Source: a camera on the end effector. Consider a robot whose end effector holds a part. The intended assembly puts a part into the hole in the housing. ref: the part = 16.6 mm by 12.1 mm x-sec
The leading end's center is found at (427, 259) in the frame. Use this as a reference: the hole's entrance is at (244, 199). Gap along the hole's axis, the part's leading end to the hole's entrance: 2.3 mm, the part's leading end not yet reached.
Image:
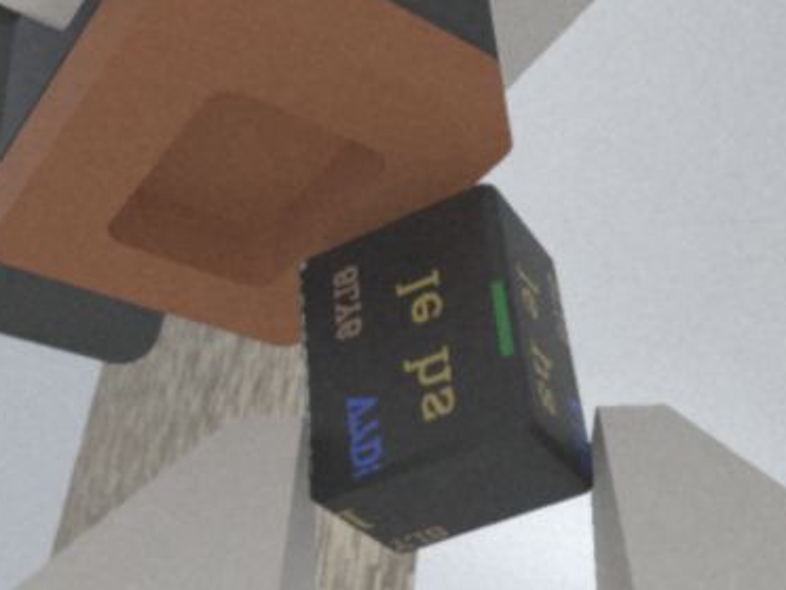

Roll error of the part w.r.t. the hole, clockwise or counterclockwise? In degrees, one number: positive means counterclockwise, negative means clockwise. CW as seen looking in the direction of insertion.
-24
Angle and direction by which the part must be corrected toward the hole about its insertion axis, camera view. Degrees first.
24° counterclockwise
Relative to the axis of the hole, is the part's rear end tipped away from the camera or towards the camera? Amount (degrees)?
Towards, 1 degree
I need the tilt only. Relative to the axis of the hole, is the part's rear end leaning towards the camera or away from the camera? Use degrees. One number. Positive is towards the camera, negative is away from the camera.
1
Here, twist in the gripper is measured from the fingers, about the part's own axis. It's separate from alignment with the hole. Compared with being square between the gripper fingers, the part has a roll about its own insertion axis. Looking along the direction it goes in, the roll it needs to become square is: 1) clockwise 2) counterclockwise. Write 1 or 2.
1
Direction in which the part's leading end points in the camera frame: [-0.12, -0.84, 0.53]
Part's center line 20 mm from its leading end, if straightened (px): (453, 494)
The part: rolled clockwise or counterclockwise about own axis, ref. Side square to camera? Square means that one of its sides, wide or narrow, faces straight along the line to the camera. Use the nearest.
Counterclockwise
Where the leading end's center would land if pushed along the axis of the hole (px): (425, 236)
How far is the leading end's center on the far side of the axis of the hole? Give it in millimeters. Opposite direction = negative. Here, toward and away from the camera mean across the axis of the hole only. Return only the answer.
5
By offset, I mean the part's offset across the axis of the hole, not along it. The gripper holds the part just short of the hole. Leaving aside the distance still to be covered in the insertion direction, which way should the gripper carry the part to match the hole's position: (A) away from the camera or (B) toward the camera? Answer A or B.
B
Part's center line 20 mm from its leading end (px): (456, 491)
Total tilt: 1 degree
